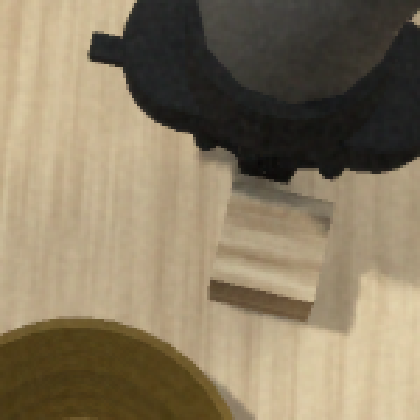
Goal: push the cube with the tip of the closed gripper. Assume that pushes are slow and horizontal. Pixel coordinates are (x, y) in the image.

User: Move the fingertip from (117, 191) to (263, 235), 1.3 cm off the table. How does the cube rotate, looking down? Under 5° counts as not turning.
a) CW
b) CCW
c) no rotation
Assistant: a
